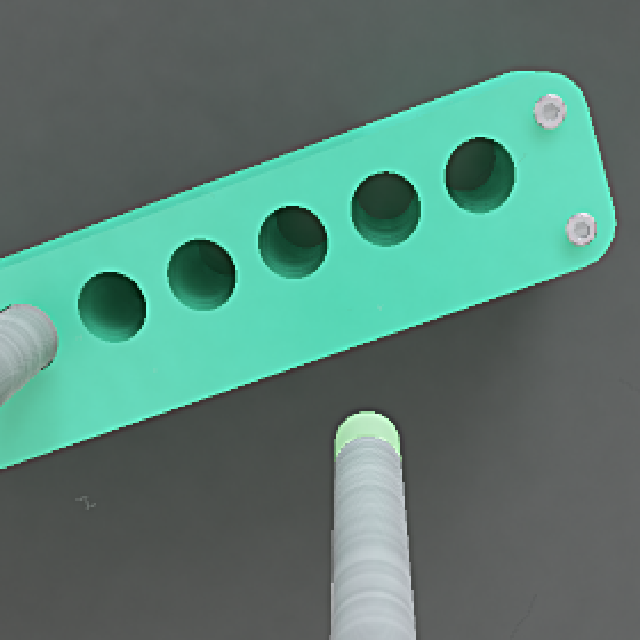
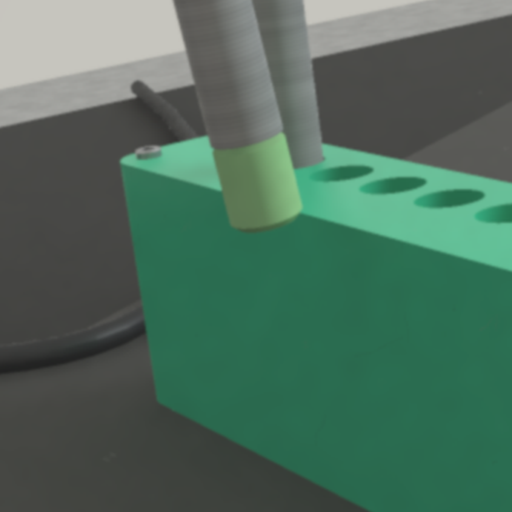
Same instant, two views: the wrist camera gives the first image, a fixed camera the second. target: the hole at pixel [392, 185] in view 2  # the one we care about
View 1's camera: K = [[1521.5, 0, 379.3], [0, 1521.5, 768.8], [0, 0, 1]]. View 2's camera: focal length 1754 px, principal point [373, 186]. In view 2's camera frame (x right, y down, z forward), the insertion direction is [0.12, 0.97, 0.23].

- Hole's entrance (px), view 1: [201, 275]
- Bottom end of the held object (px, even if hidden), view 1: [367, 441]
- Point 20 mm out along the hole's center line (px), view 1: [186, 293]
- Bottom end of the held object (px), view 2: [268, 222]
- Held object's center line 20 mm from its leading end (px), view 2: [232, 82]
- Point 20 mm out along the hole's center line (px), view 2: [377, 58]
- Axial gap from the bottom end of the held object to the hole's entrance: 4 mm
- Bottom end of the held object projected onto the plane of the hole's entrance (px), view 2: [272, 251]
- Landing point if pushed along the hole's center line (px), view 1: [367, 435]
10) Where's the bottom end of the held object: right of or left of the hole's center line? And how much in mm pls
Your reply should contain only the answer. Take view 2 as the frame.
19 mm left
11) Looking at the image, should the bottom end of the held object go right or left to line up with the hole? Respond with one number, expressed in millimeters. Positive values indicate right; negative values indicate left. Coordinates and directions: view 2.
19
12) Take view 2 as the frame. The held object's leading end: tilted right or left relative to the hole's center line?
Right
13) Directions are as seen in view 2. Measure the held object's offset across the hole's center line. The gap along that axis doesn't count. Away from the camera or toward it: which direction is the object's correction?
Away from the camera.
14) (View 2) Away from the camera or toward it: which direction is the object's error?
Toward the camera.
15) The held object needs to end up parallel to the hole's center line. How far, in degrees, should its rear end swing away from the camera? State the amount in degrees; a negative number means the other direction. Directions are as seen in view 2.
2
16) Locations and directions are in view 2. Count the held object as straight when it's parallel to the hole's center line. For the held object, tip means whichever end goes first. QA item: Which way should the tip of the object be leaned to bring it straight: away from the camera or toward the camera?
The tip should be leaned 2° toward the camera.
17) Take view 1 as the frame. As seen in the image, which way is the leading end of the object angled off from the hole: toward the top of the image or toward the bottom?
top
